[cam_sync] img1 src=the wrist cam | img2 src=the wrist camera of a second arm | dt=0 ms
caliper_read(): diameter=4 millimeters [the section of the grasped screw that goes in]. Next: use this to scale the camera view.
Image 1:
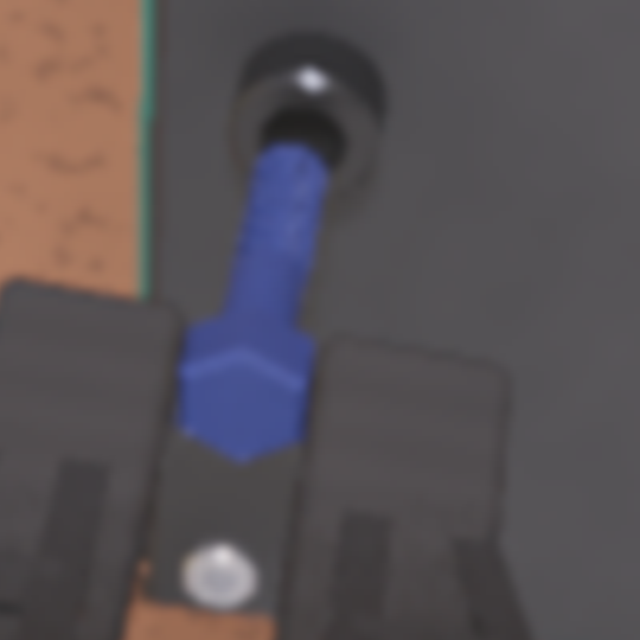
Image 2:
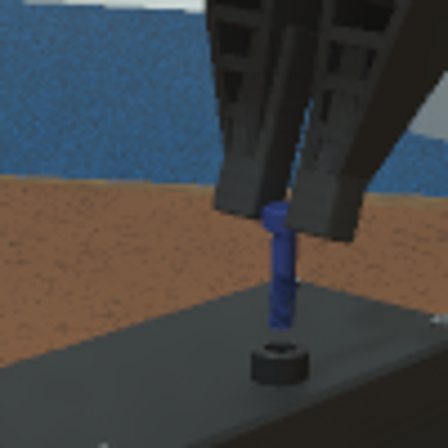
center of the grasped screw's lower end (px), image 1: (290, 173)
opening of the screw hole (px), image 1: (302, 142)
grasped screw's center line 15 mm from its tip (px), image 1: (252, 354)
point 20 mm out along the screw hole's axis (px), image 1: (253, 381)
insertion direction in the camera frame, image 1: [0.10, -0.43, 0.90]
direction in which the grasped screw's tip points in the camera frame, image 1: [0.10, -0.43, 0.90]
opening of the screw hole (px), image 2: (280, 347)
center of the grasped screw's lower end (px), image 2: (281, 326)
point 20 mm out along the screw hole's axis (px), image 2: (285, 222)
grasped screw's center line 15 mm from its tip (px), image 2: (285, 232)
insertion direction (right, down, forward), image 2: [-0.06, 0.99, 0.15]
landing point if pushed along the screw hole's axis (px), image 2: (280, 348)
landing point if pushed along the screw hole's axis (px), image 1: (298, 136)
